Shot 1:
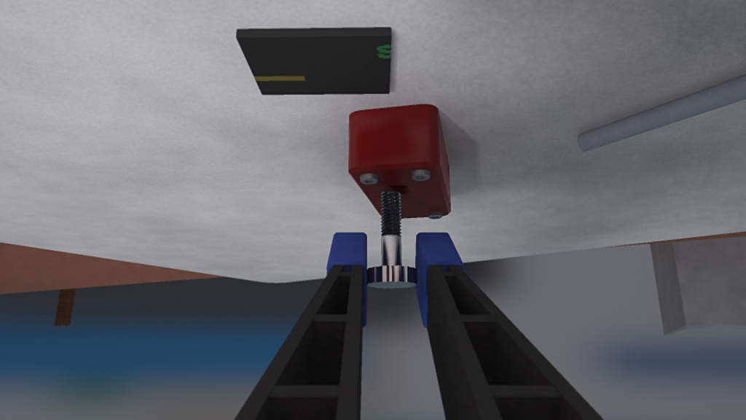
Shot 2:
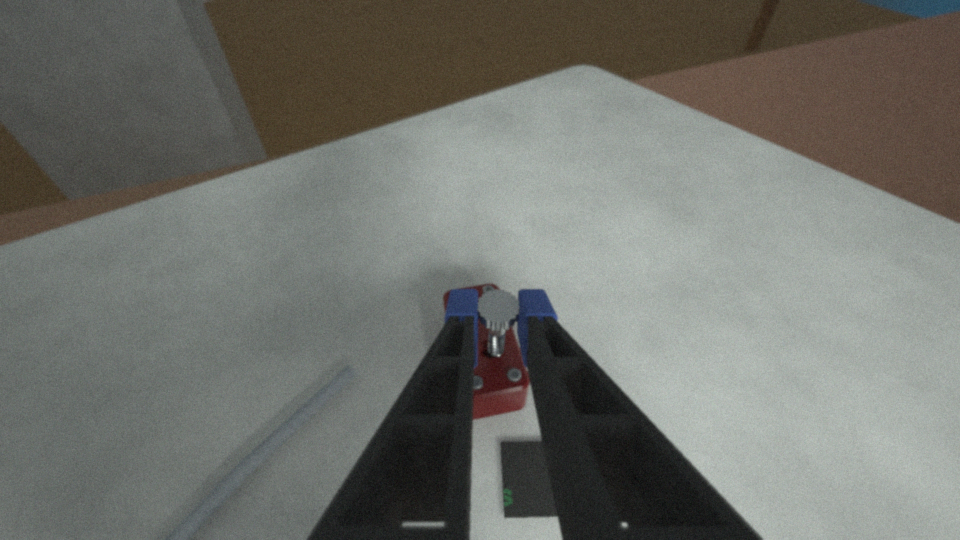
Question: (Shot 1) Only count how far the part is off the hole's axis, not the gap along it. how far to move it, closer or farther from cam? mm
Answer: farther, 1.6 mm
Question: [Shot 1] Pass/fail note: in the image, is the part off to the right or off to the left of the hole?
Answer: Off to the left
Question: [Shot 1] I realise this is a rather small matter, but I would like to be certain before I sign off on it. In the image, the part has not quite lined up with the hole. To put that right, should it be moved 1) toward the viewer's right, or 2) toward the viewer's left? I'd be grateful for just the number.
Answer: 1
